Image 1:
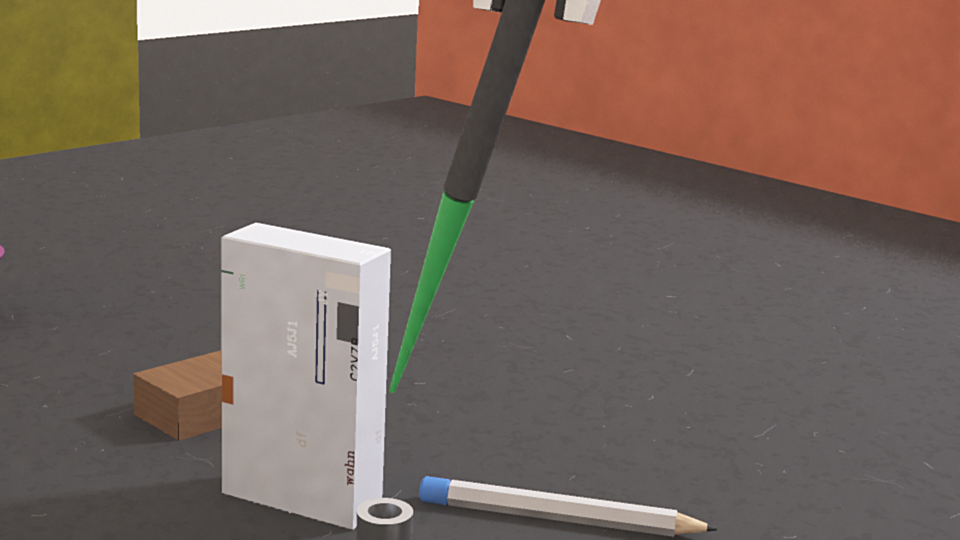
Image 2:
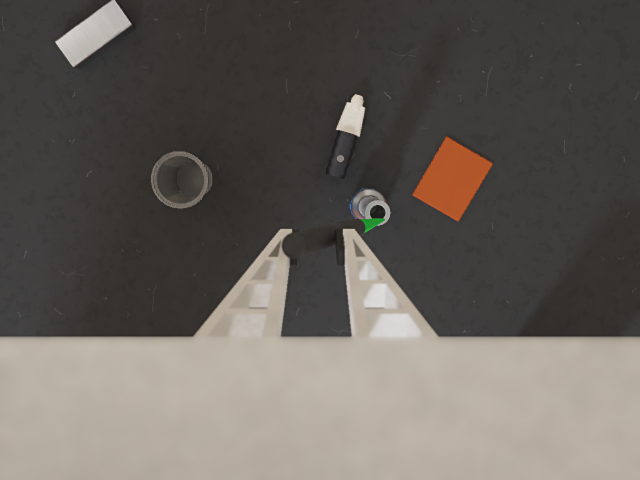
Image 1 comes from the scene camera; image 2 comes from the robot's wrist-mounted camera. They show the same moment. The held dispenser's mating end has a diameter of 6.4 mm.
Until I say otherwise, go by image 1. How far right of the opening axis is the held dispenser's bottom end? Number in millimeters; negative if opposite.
0.6

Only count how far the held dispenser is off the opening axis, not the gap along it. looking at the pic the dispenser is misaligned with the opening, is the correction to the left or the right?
to the left

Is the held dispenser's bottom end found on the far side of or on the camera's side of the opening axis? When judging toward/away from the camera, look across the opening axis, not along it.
far side

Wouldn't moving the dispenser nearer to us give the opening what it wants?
Yes

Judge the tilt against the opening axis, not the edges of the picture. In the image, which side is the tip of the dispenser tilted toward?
Left

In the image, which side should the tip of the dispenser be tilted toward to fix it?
Right

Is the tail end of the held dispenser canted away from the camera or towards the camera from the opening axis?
towards

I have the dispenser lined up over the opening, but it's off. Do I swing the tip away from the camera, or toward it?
Toward the camera.
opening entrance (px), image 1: (384, 510)
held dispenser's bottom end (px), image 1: (392, 391)
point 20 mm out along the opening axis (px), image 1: (387, 428)
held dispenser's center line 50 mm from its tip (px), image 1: (460, 191)
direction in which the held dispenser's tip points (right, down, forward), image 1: [-0.30, 0.85, 0.44]
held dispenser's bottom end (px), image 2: (383, 219)
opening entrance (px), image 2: (377, 212)
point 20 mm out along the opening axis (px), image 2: (381, 215)
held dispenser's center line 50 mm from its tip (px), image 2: (355, 227)
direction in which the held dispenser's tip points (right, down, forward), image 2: [0.30, -0.09, 0.95]
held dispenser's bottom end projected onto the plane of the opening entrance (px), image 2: (377, 215)
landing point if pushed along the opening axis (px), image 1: (387, 508)
